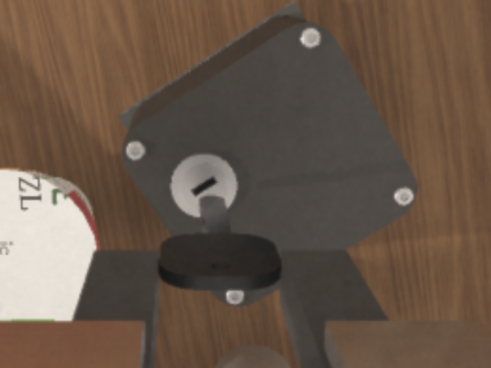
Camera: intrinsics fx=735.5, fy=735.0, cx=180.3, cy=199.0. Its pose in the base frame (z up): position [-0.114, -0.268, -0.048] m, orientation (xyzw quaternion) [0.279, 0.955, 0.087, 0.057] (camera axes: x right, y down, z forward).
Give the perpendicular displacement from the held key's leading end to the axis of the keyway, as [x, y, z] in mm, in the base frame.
[0.2, -2.8, 0.3]
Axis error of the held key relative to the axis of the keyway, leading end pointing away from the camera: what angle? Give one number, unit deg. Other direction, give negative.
0
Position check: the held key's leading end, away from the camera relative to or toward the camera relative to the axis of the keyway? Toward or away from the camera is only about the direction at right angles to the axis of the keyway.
Away
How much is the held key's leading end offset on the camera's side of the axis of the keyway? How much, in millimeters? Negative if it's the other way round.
-2.5
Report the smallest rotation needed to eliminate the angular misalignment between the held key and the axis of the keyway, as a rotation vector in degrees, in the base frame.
[0, 0, 0]
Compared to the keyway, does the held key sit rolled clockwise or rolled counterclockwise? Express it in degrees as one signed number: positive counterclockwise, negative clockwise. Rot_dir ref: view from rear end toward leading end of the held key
-33
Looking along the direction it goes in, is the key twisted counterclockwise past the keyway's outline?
No.
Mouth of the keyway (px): (204, 186)
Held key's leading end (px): (210, 198)
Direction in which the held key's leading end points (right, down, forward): [0.00, -0.29, 0.96]
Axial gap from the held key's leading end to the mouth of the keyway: 4.4 mm
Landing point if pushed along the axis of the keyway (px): (210, 194)
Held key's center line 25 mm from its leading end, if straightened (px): (214, 228)
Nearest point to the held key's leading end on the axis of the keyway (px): (204, 190)
